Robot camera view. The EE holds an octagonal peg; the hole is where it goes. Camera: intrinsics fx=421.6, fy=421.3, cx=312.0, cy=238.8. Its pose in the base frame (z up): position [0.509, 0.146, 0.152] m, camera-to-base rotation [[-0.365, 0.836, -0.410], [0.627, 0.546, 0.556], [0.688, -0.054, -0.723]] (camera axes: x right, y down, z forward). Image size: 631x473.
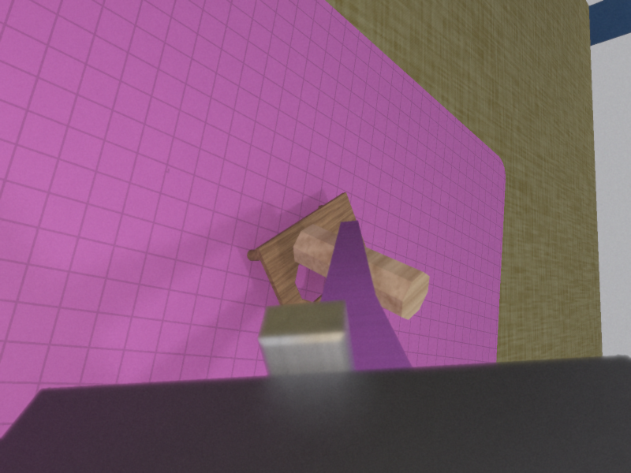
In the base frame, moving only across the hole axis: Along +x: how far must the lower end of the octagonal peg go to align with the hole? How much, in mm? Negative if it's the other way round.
6.8

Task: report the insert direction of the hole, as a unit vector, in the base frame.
[0.00, 0.00, -1.00]

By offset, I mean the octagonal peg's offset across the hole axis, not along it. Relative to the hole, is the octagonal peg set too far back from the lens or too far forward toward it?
Too far forward toward the lens, 11.1 mm.

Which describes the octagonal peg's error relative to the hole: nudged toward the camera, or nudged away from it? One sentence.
It's nudged toward the camera.

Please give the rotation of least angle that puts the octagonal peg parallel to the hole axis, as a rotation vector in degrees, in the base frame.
[18, -15, 0]

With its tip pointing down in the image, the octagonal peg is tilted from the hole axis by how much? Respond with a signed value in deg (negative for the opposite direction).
-23

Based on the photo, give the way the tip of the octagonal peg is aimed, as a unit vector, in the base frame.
[-0.26, -0.31, -0.92]

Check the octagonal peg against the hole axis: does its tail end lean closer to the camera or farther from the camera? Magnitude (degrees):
Farther, 8°
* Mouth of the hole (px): [313, 279]
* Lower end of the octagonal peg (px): [308, 244]
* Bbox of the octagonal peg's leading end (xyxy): [293, 224, 322, 264]
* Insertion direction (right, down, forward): [-0.69, 0.05, 0.72]
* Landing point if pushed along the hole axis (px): [294, 245]
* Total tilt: 24°
